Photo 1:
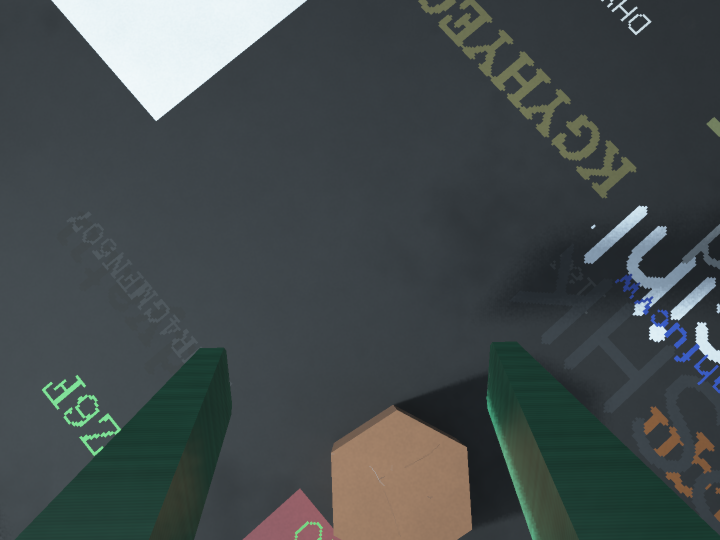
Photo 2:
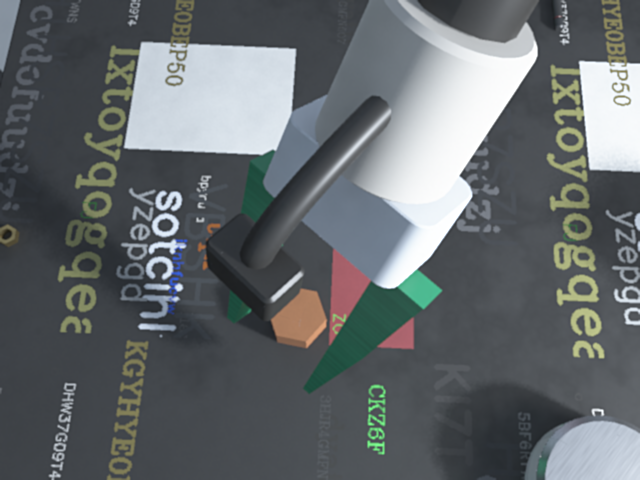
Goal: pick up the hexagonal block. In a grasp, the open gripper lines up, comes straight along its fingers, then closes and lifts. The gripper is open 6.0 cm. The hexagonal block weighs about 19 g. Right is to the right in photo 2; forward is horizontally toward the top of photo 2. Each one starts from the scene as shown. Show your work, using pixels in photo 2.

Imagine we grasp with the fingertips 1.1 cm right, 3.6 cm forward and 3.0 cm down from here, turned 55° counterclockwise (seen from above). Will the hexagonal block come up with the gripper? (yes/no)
Open fingertips: (251, 316) and (336, 298)
Their height above the table: 0.9 cm
Way in: clear.
The fingers overlap it by 1.5 cm from their tips.
Width at the pads: 3.5 cm
Once gripped, the pads press on it head-on.
Weight: about 19 g
Center of mass: (297, 317)
The pads can hold that.
Answer: yes

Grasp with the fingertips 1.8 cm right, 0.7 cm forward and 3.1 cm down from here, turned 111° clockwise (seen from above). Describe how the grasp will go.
Open fingertips: (264, 368) and (344, 330)
Their height above the table: 0.8 cm
Way in: clear.
The fingers overlap it by 0.9 cm from their tips.
They only catch its edge, so the first finger pushes it aside.
Answer: A finger catches its edge, and pushes it aside.

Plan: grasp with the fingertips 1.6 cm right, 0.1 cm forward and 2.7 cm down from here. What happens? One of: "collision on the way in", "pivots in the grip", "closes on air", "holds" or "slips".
Open fingertips: (268, 326) and (334, 387)
Their height above the table: 1.2 cm
Way in: a finger hits the hexagonal block at (280, 311).
Answer: collision on the way in

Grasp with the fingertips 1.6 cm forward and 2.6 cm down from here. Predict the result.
Open fingertips: (246, 304) and (310, 364)
Their height above the table: 1.3 cm
Way in: clear.
The fingers overlap it by 1.3 cm from their tips.
Width at the pads: 3.4 cm
Once gripped, the pads press on it head-on.
Weight: about 19 g
Center of mass: (297, 317)
The pads can hold that.
Answer: It's held firmly, and lifts cleanly.

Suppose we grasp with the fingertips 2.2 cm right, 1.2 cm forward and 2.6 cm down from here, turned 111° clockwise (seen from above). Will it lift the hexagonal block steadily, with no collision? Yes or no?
Open fingertips: (269, 360) and (350, 321)
Their height above the table: 1.2 cm
Way in: clear.
The fingers overlap it by 0.7 cm from their tips.
They meet a corner or a slope.
That's too steep for friction to hold.
Answer: No

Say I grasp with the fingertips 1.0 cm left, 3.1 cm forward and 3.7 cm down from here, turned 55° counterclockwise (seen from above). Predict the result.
Open fingertips: (222, 325) and (307, 307)
Their height above the table: 0.1 cm
Way in: a finger hits the hexagonal block at (304, 289).
Answer: A finger hits the hexagonal block on the way in.
